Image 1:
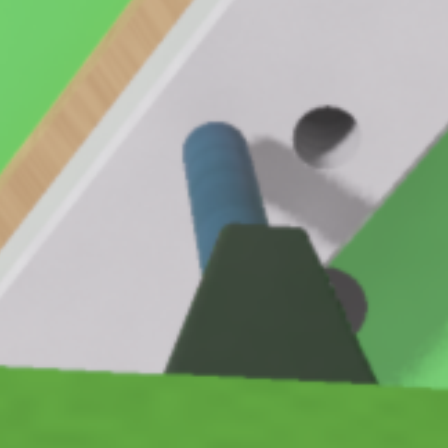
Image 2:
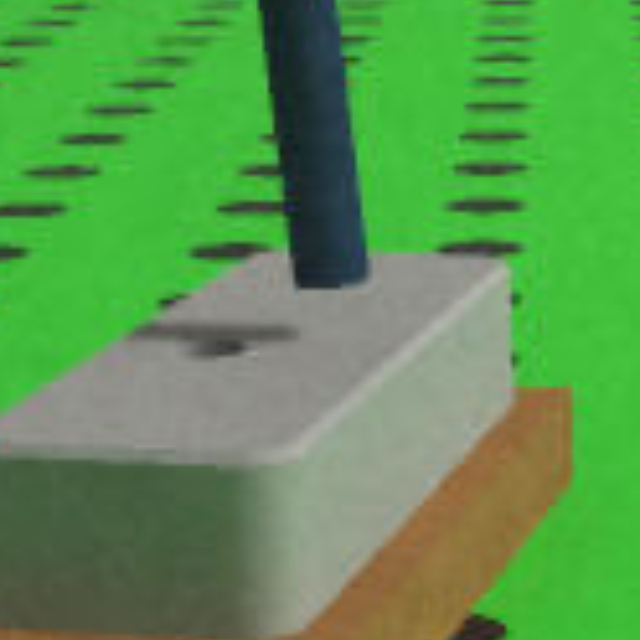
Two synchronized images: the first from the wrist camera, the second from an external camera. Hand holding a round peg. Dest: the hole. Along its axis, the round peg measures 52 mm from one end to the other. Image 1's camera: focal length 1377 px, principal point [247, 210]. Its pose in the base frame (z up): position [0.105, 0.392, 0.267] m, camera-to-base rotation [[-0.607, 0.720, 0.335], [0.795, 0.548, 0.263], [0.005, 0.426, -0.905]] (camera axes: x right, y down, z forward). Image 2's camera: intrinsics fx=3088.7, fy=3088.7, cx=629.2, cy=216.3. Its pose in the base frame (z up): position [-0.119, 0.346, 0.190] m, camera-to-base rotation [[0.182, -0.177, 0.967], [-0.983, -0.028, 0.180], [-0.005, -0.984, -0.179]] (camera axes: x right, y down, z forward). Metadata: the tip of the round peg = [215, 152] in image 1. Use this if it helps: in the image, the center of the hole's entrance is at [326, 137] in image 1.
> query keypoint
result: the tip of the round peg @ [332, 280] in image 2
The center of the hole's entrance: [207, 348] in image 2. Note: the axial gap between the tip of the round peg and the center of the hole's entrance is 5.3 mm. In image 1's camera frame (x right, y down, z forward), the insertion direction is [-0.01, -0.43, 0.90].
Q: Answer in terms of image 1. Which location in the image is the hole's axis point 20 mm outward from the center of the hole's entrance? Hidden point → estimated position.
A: [338, 216]

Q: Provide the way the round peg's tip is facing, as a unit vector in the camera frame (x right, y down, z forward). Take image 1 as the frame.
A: [-0.11, -0.44, 0.89]

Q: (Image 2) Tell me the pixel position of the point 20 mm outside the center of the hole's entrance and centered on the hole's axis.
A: [200, 131]

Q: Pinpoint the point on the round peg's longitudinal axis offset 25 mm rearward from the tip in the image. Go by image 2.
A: [298, 13]

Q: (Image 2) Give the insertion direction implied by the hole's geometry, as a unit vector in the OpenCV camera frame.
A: [0.01, 0.98, 0.18]

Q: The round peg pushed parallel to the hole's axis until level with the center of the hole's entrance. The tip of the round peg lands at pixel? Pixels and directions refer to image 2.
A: [333, 336]

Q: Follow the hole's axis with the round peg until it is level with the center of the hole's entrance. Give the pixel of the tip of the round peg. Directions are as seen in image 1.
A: [216, 133]

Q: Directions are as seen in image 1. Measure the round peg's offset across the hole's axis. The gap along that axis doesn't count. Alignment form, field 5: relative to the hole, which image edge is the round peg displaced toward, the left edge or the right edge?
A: Left edge

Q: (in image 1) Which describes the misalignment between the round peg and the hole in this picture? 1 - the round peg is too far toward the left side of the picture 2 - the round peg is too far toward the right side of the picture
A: 1

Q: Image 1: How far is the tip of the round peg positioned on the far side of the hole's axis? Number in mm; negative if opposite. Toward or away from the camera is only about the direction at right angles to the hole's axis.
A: -1

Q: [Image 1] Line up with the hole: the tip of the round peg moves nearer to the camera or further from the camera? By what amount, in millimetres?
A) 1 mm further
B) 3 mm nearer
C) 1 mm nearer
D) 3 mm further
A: A

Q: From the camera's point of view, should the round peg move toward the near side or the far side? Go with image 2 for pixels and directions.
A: Toward the near side.

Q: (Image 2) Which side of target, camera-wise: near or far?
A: Far.

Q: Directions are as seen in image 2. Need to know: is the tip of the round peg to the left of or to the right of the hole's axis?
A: Right

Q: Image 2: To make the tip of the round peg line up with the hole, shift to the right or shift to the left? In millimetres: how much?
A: Left, 12 mm
